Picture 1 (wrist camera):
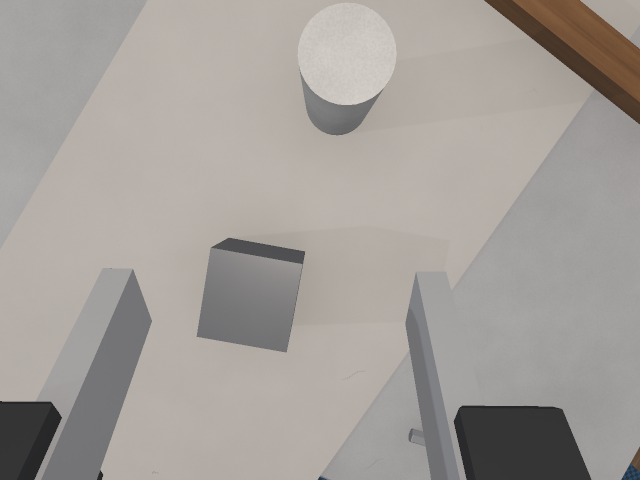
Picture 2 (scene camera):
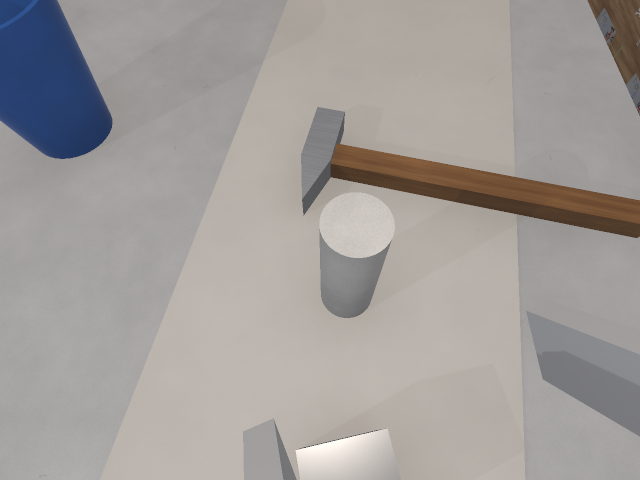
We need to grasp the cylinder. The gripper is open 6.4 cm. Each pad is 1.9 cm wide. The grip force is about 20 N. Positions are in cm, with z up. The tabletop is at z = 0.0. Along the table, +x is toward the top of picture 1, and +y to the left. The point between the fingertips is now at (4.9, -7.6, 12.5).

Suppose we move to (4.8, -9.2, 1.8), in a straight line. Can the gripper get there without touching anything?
No.

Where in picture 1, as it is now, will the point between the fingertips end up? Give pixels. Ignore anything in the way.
(331, 242)

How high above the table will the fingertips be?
1.8 cm

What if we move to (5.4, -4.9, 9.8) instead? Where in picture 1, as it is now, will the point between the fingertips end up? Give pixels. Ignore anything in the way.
(194, 256)

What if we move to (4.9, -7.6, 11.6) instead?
(280, 285)
